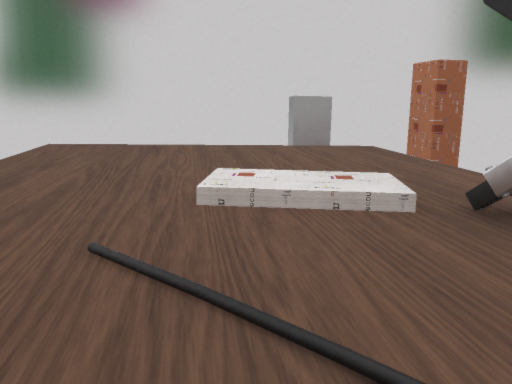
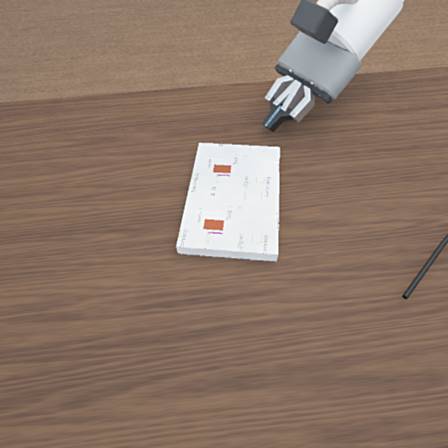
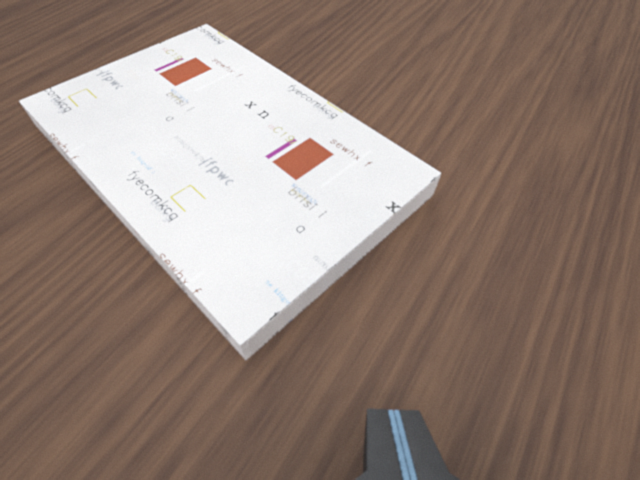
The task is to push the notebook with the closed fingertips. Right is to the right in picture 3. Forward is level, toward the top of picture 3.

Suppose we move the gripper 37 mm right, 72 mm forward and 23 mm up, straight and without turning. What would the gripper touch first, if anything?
Nothing

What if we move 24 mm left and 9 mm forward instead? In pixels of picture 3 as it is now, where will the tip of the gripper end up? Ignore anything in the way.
(296, 391)

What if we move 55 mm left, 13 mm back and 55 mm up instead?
(12, 462)

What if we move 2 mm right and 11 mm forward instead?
(393, 384)

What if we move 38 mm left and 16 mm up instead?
(231, 416)
